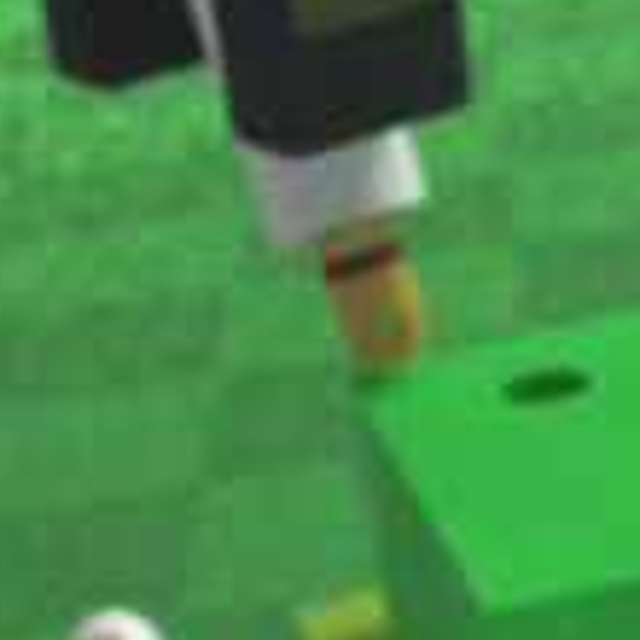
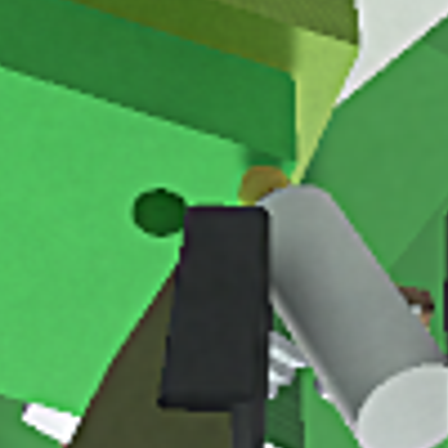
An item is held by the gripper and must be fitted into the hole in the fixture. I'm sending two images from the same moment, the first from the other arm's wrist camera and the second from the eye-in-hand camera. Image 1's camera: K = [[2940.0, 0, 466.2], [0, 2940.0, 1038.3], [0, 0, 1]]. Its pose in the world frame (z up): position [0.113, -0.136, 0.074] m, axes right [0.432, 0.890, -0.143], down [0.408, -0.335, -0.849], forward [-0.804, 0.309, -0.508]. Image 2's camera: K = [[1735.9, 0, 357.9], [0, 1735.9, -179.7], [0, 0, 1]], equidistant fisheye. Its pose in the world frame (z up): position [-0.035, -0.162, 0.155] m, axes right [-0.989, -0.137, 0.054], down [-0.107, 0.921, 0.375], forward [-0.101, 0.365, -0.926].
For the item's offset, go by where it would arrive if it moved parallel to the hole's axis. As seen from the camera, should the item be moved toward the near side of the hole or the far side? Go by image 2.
far
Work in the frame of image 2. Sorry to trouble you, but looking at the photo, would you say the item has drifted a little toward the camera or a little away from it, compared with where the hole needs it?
toward
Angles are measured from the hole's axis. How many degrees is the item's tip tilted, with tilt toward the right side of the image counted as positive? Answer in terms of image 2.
-20°
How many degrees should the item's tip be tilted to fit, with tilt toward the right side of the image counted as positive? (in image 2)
20°
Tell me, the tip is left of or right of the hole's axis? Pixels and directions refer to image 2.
Right
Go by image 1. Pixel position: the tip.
[395, 365]
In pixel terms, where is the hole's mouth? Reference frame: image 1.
[542, 387]
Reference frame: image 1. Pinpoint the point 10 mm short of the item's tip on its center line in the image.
[341, 199]
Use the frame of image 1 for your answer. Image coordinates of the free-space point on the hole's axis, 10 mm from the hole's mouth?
[519, 215]
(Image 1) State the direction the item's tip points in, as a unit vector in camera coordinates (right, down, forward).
[0.31, 0.92, 0.22]
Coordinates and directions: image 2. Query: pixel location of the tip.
[257, 180]
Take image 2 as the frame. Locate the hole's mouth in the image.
[160, 213]
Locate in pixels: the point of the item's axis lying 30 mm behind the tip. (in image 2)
[386, 374]
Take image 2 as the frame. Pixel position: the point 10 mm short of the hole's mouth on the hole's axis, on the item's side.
[155, 276]
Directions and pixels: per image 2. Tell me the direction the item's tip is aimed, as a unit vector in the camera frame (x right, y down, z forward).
[-0.39, -0.36, 0.85]
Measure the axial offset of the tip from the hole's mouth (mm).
1 mm
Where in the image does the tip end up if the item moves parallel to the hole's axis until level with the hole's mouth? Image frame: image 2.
[257, 175]
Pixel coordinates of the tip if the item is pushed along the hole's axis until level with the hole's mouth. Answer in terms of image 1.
[397, 377]
